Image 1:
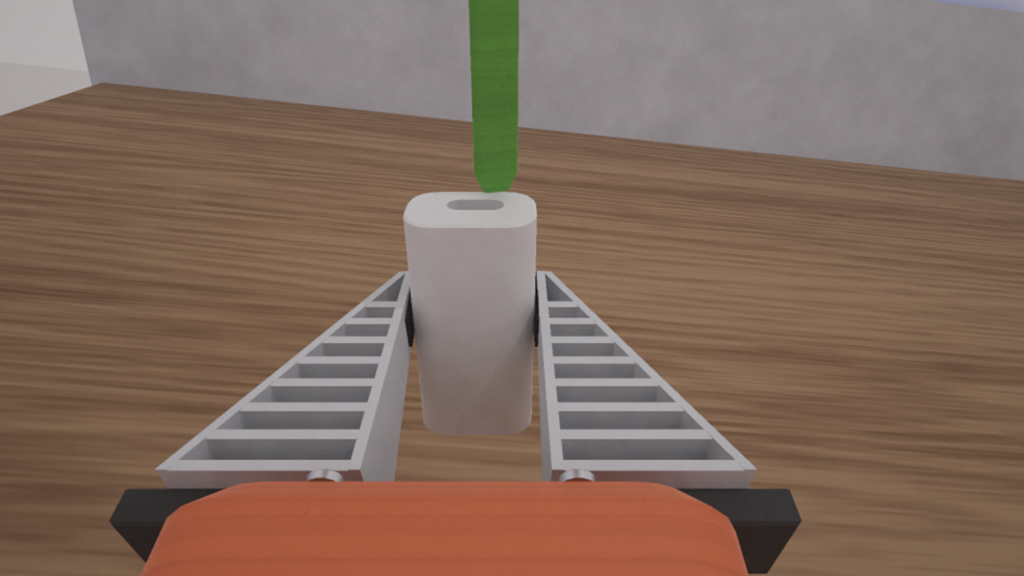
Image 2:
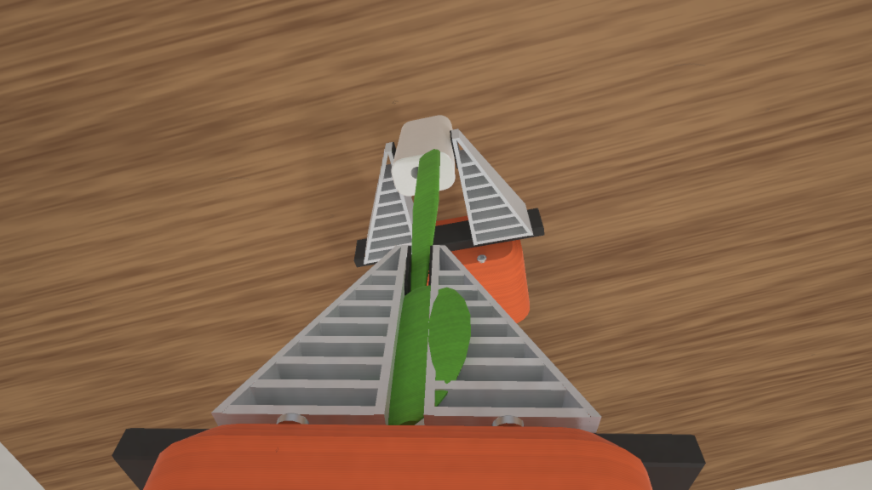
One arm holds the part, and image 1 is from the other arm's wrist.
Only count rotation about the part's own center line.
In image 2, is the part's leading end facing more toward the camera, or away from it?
away
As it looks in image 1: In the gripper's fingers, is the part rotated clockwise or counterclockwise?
counterclockwise
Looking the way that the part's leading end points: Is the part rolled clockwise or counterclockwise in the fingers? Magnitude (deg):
counterclockwise, 29°
